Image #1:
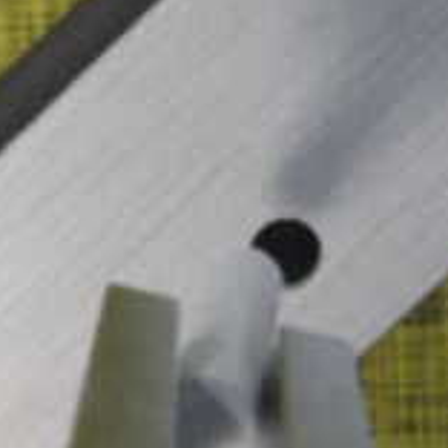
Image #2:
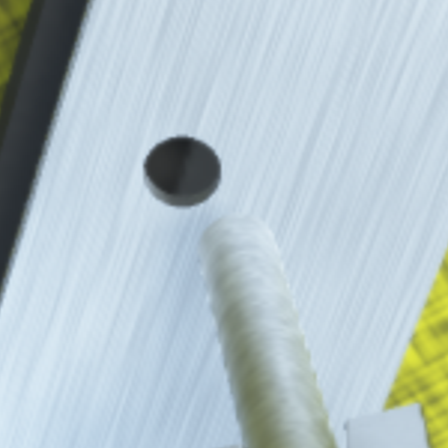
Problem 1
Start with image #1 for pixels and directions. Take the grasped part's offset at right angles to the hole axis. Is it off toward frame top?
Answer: Yes

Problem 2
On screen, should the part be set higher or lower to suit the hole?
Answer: lower

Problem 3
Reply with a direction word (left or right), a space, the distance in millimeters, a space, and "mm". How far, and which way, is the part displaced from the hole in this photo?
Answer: left 5.2 mm

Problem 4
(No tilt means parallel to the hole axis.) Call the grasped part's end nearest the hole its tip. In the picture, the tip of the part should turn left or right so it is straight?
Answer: left
